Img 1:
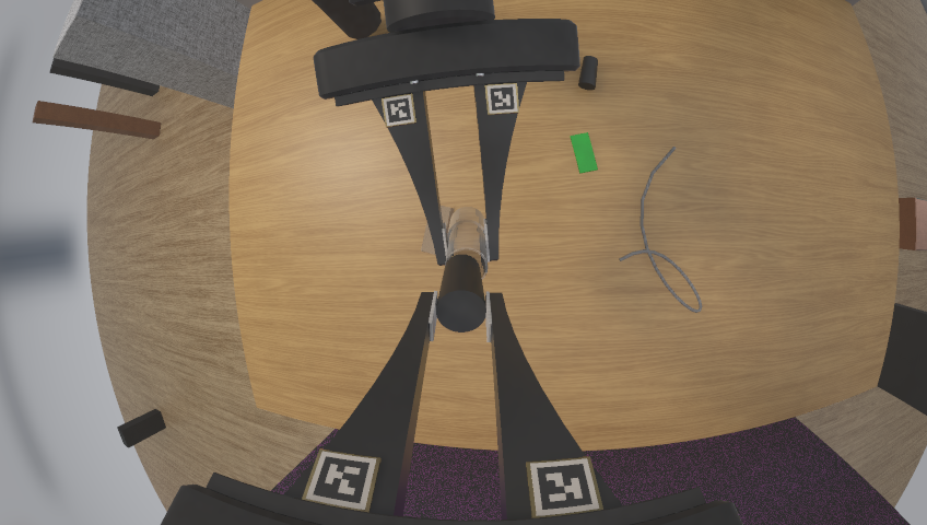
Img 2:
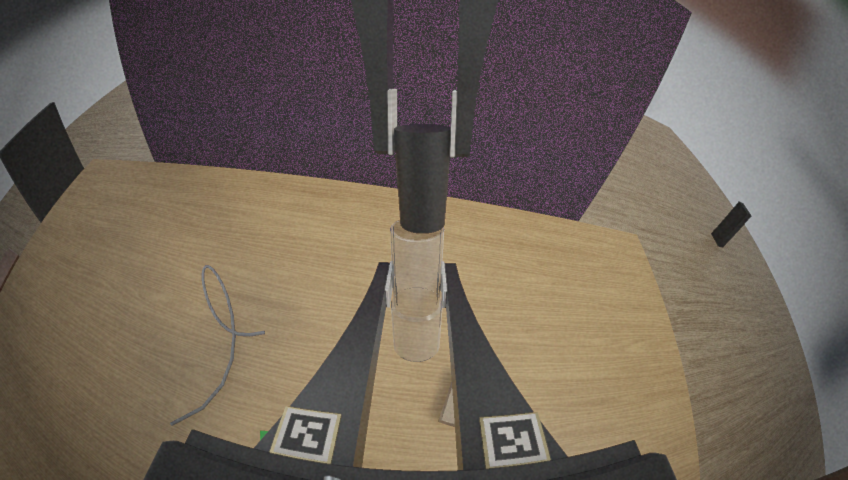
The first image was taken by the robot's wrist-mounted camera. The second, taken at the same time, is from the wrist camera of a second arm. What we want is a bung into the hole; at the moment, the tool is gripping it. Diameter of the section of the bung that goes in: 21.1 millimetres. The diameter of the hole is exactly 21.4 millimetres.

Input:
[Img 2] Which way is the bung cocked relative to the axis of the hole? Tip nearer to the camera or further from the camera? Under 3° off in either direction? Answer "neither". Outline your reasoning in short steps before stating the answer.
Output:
If it were straight, the bung would be seen about 64° from end-on
It's seen about 63° from end-on
Its tail end leans 64 - 63 = 1° nearer to the camera, so its tip points further from the camera
=> neither
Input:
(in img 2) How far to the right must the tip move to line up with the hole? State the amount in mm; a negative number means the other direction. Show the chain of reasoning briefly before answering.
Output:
Tip at (422, 223), hole at (417, 227)
Gap along the axis ≈ 2.2 mm
Pushed straight in, it lands at (422, 227)
Its miss has a component of 5.3 px to the right
Scale that way ≈ 2.27 px/mm
Offset = 5.3 / 2.27 = 2.3 mm
=> -2.3
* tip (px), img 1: (462, 270)
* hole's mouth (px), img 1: (466, 267)
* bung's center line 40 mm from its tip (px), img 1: (461, 310)
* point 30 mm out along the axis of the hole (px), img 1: (465, 295)
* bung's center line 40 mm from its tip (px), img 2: (422, 131)
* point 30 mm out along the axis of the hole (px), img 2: (417, 161)
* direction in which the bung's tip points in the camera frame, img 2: [0.00, 0.87, 0.49]
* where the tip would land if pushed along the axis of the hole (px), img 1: (462, 268)
